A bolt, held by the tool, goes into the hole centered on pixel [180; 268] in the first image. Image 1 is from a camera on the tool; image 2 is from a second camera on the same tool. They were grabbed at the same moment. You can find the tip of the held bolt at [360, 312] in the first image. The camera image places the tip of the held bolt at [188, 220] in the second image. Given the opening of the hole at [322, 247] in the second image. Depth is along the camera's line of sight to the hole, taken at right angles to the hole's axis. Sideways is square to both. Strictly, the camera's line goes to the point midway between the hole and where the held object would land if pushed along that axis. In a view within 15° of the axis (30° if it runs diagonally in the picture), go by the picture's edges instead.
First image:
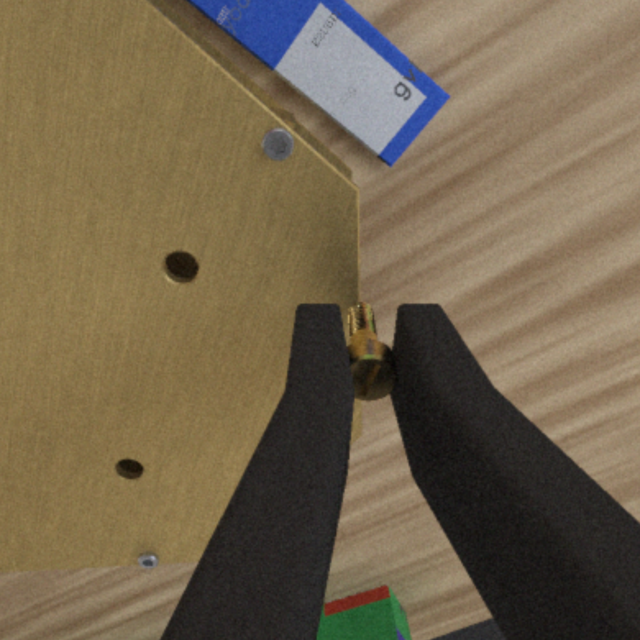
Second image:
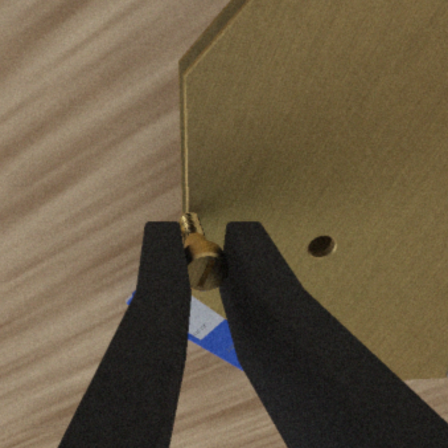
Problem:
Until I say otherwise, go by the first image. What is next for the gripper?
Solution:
Swing the bolt's rear end 3 degrees right, pivoting on its tip. Shift the bolt 34 mm left and 8 mm closer to the camera. Then push it straight in.
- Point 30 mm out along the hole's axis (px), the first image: [149, 355]
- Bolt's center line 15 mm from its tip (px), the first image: [366, 356]
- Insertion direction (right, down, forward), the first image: [0.00, -0.51, 0.86]
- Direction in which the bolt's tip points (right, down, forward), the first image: [0.05, -0.53, 0.85]
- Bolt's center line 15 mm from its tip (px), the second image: [199, 255]
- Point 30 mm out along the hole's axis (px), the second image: [374, 331]
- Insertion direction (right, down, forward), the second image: [0.00, -0.54, 0.84]
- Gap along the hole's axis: 2 mm
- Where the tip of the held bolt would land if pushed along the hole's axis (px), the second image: [188, 217]
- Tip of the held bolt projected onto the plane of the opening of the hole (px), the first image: [359, 308]
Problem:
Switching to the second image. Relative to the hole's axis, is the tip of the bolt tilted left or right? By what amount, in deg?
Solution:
3 degrees left
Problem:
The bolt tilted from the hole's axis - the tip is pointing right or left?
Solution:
Left
